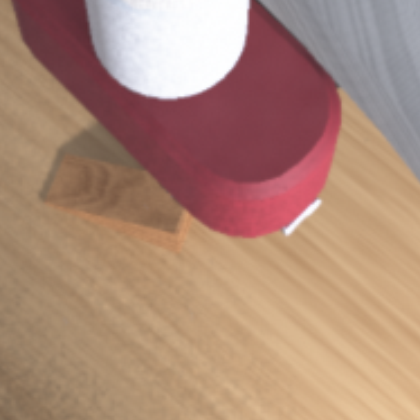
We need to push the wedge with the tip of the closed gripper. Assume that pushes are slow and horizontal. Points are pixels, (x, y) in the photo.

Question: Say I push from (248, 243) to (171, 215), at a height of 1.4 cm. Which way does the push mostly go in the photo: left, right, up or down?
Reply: left

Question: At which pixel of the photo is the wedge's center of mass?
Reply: (139, 204)

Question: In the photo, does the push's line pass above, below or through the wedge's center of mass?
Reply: Through it

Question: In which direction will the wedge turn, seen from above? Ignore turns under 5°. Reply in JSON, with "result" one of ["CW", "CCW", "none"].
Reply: {"result": "none"}
